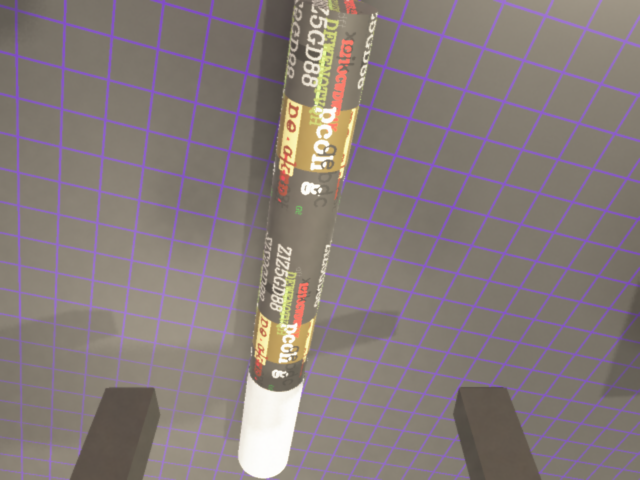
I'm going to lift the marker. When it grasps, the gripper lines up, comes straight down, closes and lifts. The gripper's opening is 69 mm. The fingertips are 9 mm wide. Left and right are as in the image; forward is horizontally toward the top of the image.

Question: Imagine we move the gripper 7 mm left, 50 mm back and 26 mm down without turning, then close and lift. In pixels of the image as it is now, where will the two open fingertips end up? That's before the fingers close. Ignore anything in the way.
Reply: (180, 438) and (394, 437)

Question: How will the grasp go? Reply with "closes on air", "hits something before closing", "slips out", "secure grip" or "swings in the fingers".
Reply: secure grip
